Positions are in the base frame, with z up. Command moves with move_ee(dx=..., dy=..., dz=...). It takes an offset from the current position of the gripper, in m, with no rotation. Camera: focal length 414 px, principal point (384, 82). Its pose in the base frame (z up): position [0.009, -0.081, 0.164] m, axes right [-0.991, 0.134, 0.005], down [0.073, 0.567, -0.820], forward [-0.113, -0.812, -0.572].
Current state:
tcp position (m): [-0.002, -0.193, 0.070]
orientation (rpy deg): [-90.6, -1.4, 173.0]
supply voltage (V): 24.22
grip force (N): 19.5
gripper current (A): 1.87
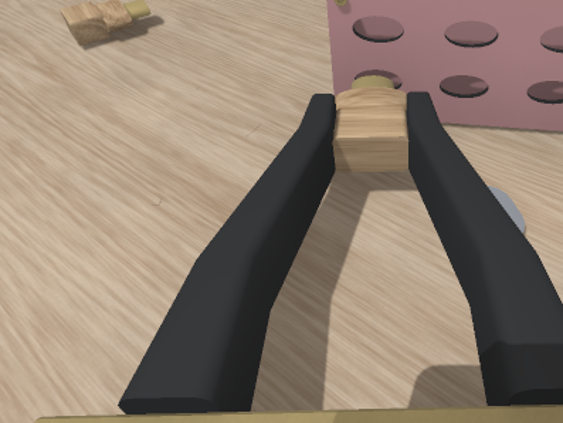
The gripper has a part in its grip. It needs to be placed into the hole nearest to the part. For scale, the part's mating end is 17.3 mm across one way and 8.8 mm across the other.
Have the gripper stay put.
move_ee(dx=0.000, dy=0.000, dz=0.000)
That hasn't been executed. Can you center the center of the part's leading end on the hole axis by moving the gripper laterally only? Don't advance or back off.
move_ee(dx=-0.002, dy=0.000, dz=0.000)
